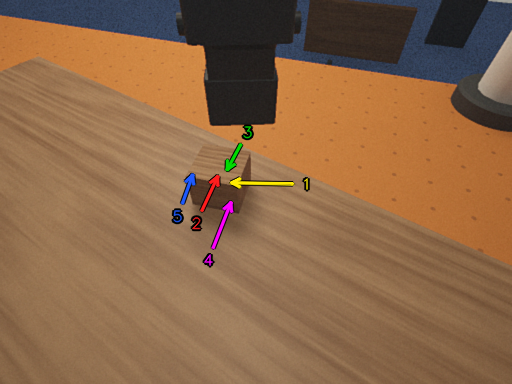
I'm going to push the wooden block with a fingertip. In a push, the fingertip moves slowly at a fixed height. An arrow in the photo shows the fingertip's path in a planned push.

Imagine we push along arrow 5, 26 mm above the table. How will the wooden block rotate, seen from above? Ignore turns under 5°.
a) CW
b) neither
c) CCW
a

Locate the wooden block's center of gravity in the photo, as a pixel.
(221, 178)
